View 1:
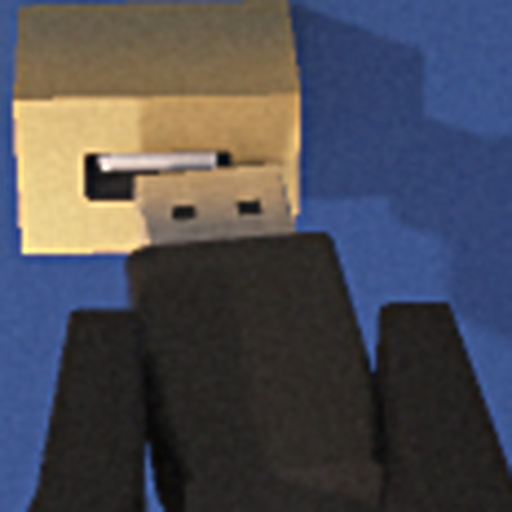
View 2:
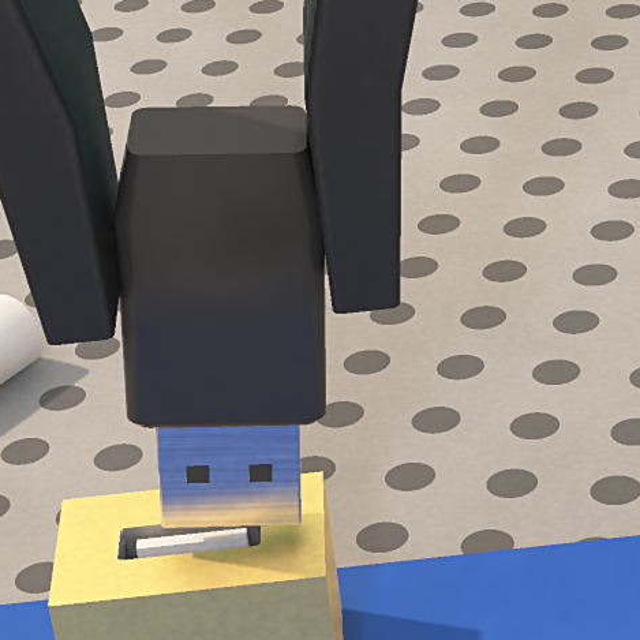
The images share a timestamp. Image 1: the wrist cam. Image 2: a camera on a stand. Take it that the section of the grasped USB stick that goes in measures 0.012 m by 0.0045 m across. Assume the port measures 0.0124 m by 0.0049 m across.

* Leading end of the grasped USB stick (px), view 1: (206, 189)
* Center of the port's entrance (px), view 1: (158, 176)
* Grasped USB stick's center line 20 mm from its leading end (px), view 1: (244, 348)
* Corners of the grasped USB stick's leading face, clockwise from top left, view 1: (133, 174), (278, 162), (277, 204), (134, 216)
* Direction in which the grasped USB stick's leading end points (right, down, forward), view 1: [-0.12, -0.66, 0.74]
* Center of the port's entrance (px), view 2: (189, 536)
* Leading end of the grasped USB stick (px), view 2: (231, 512)
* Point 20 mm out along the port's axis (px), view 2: (155, 338)
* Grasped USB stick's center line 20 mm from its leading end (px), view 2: (224, 315)
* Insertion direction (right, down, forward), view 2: [0.10, 0.87, 0.48]
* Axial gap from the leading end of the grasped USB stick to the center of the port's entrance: 0.0020 m
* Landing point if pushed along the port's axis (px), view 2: (234, 532)
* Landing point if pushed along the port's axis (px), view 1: (205, 175)
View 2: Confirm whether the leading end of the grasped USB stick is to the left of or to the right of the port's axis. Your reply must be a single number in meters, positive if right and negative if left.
0.0039
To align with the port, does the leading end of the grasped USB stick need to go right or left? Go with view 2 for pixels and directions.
Left
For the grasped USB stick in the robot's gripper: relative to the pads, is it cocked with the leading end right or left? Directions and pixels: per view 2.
Left
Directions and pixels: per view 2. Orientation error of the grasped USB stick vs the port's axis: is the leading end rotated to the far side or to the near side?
Far side
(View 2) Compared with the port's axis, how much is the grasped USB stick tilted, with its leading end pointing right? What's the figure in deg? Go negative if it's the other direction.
-6
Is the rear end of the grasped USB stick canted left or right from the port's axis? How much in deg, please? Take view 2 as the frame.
Right, 6°
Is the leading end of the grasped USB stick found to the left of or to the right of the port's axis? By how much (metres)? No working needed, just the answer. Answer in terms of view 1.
Right, 0.0039 m
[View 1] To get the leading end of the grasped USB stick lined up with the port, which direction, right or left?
Left
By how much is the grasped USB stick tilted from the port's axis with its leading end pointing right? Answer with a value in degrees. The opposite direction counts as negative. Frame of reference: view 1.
-6
